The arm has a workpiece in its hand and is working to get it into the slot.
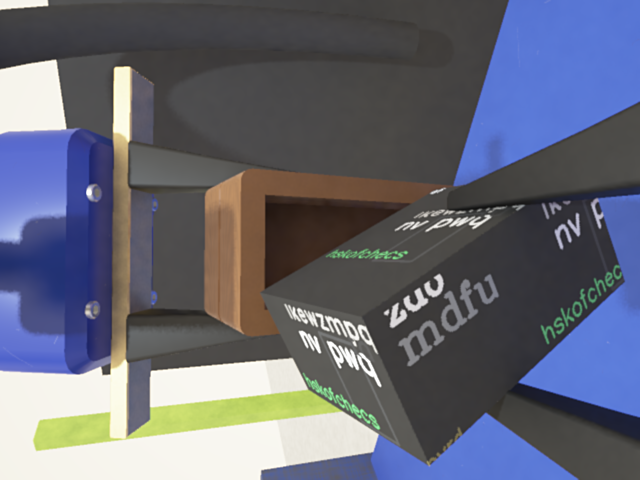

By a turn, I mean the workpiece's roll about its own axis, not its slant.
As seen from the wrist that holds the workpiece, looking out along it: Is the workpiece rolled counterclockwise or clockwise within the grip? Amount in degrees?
27.3° counterclockwise

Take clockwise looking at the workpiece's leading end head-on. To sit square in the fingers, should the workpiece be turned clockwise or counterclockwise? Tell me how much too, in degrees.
27.3° counterclockwise

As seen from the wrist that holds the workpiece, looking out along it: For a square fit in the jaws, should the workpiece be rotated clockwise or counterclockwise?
Clockwise
